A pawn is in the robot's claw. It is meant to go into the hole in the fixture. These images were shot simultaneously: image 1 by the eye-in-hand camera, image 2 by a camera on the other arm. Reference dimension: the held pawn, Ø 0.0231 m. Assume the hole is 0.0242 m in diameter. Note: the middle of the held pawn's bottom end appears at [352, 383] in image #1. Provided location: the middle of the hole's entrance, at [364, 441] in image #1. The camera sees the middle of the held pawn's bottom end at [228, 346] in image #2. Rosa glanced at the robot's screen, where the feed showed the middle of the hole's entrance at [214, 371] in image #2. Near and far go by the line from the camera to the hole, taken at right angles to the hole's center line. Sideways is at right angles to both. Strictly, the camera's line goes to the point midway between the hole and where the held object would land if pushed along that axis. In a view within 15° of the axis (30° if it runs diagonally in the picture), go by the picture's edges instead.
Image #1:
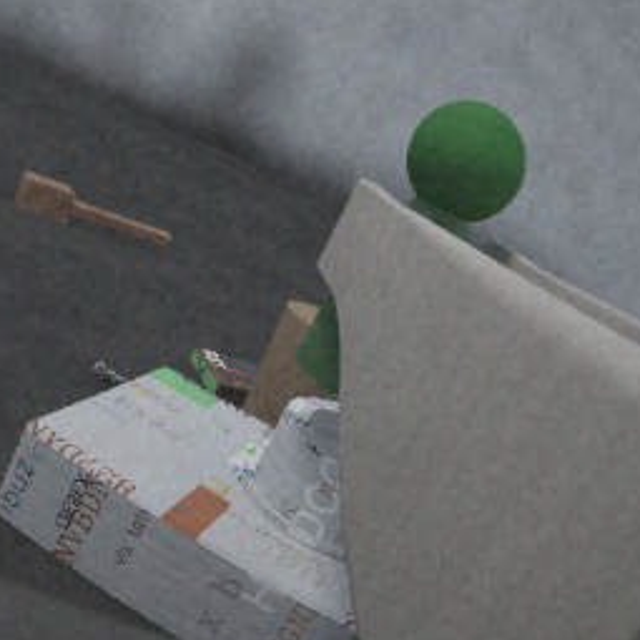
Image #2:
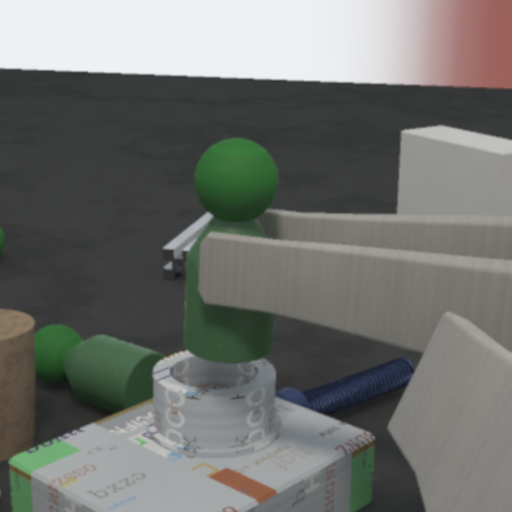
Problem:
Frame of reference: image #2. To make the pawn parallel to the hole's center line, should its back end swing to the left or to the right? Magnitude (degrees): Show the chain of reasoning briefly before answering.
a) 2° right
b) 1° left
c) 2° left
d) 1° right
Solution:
Leading end at [228, 346]
50 mm back along its center line: [237, 155]
If it were straight, that would be at [229, 155]
The difference has a component of 8.4 px to the right
At about 4.1 px/mm, that's 8.4 / 4.1 = 2.0 mm
Its back end leans asin(2.0 / 50) = 2° that way, so its leading end points to the left
=> c

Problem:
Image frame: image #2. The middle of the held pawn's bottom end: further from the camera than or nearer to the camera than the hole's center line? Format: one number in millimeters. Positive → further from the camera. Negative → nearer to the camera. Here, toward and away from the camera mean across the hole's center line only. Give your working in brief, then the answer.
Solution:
Image #2: leading end at [228, 346], hole at [214, 371]
Image #1: leading end at [352, 383], hole at [364, 441]
Let g be the gap along the axis, d the offset away from image #2's camera, and s the offset to the right in image #2
s ≈ 3.7 mm
In image #2 it looks 6.3 mm out along the axis: 0.92 g + 0.39 d = 6.3
In image #1 it looks -6.9 mm across the axis (right is positive): 0.75 d + 0.67 s = -6.9
Solving: g = 12.1 mm, d = -12.5 mm
=> -12.5
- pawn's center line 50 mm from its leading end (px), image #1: [482, 128]
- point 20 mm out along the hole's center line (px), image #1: [412, 352]
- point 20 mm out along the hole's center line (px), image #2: [214, 301]
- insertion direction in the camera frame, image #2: [0.01, 0.95, 0.30]
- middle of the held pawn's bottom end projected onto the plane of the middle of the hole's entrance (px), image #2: [228, 390]
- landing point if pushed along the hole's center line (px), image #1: [322, 440]
